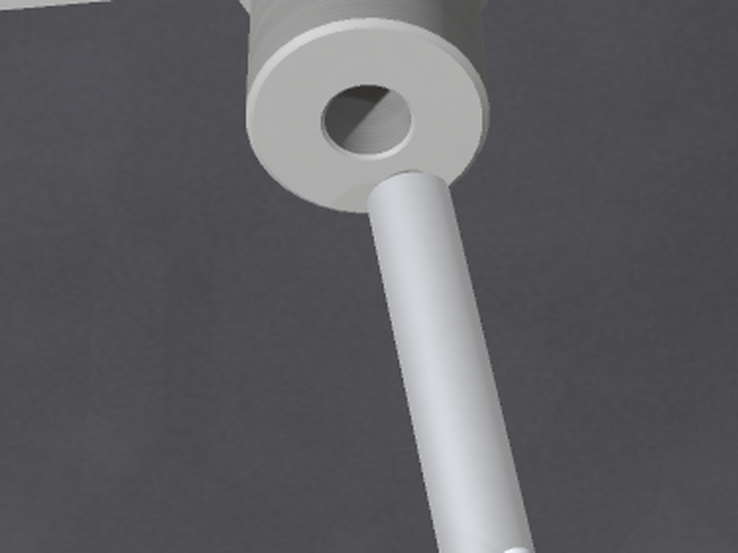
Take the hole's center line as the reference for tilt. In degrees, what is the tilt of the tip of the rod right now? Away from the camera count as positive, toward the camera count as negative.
-14°
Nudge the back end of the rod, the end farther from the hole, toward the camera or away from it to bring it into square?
Toward the camera
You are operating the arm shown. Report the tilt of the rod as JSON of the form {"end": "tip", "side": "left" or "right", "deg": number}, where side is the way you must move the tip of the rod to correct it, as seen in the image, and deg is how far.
{"end": "tip", "side": "right", "deg": 8}
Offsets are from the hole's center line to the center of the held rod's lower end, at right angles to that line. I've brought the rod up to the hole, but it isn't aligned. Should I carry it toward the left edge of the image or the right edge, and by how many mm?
The left edge, 1.9 mm
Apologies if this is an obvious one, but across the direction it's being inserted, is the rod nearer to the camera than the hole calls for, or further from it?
nearer
